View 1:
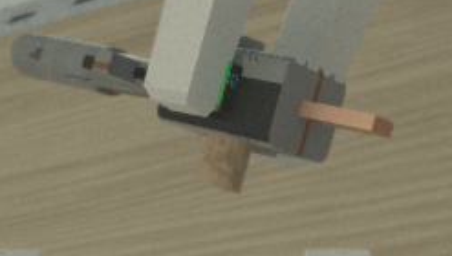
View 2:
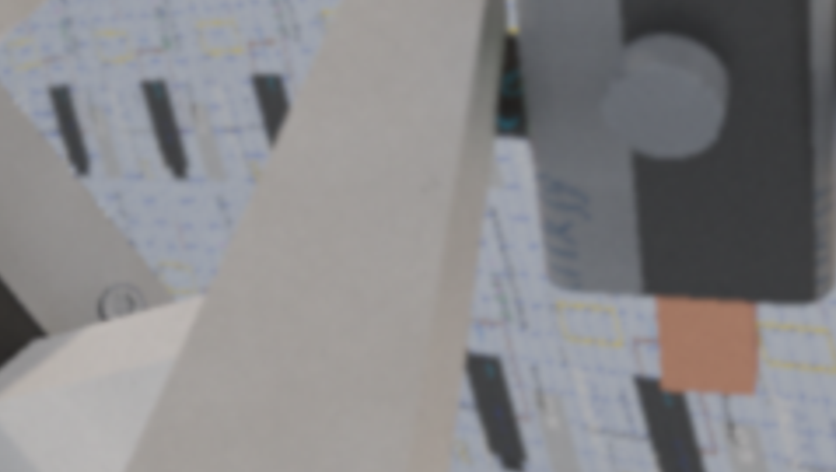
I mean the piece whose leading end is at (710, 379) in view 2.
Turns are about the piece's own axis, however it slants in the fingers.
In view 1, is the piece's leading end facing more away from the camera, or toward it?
toward
